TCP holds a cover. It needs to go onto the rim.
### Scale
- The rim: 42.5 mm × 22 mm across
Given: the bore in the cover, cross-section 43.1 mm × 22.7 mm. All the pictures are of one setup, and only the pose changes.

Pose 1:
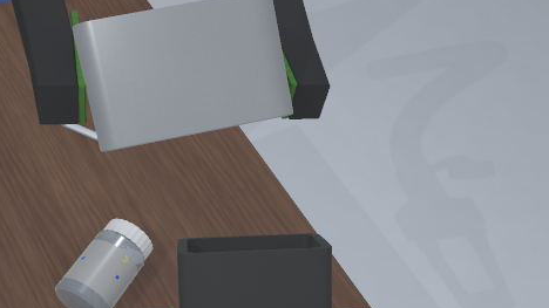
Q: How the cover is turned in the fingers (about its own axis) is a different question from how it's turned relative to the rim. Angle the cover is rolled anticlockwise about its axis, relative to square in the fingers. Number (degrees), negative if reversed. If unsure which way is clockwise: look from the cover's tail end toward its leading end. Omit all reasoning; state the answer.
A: -12

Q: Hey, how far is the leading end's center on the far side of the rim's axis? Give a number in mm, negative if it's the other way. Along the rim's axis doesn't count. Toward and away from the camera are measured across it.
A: -15.6

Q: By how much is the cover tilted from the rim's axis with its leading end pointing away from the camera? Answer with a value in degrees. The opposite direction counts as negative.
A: 0

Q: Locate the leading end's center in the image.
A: (198, 132)

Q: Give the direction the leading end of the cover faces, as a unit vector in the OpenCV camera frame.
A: [0.19, 0.97, 0.14]

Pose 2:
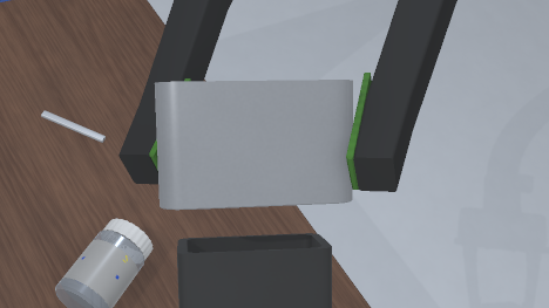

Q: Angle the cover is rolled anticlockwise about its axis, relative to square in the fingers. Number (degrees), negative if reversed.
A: 28

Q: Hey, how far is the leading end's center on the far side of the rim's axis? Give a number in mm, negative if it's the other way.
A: -17.1

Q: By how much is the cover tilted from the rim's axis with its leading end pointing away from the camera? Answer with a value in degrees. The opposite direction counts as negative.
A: 0

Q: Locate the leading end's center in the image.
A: (253, 199)

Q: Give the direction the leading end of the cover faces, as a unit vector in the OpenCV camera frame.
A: [0.02, 0.99, 0.13]

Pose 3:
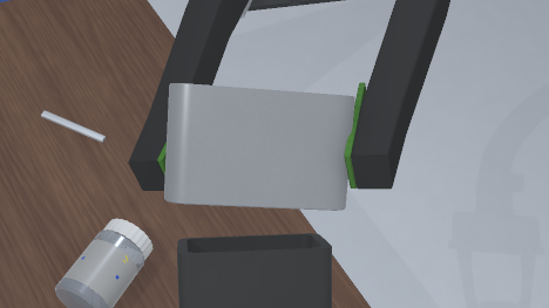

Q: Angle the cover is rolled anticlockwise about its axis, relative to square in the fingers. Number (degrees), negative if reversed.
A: 28

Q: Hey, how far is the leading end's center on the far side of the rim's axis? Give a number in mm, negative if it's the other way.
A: -7.7

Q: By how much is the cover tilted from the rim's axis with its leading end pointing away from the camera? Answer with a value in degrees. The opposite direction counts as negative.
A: 0

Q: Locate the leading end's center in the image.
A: (252, 200)

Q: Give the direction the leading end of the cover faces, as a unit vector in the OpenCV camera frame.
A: [-0.07, 0.99, 0.13]

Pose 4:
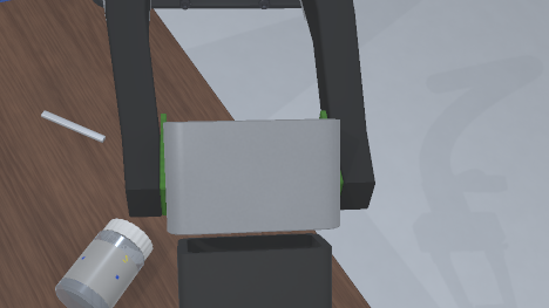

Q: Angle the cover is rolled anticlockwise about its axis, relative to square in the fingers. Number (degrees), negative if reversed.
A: 0

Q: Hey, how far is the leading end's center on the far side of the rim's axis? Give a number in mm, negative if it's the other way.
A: 0.0

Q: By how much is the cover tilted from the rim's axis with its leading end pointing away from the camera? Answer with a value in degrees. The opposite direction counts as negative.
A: 0

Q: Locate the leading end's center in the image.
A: (252, 223)

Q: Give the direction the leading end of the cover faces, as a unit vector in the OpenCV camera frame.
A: [0.02, 0.99, 0.13]

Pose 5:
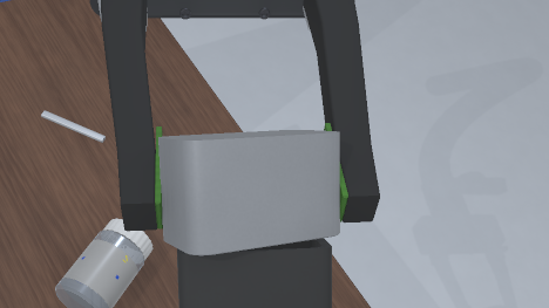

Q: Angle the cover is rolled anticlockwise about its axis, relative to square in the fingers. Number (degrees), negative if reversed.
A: 22

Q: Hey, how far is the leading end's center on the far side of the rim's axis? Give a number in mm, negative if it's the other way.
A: 0.1

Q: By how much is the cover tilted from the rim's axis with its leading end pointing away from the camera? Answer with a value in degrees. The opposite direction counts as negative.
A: 1

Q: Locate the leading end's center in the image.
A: (252, 236)

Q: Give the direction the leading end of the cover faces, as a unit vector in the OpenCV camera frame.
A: [0.03, 0.99, 0.15]

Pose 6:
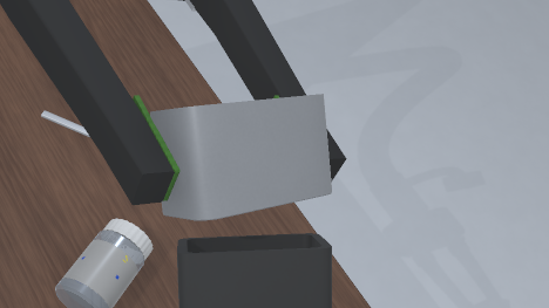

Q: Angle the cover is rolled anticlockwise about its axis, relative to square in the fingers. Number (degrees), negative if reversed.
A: 0

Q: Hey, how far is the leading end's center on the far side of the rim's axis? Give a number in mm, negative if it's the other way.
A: 4.8

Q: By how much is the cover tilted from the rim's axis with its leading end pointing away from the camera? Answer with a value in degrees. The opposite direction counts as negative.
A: 0

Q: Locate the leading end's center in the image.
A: (249, 203)

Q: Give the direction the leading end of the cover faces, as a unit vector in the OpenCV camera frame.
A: [0.10, 0.98, 0.14]

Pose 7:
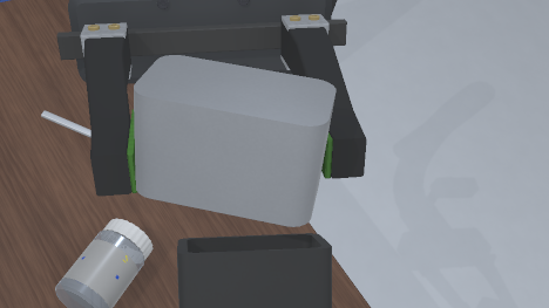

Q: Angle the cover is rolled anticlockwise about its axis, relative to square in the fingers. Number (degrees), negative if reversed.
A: -19

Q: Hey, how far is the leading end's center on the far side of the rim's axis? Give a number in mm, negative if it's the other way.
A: -5.7

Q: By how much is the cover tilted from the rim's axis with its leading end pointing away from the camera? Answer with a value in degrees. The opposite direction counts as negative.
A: 28

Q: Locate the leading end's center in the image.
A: (229, 185)

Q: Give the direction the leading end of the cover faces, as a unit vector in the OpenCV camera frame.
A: [-0.10, 0.81, 0.57]
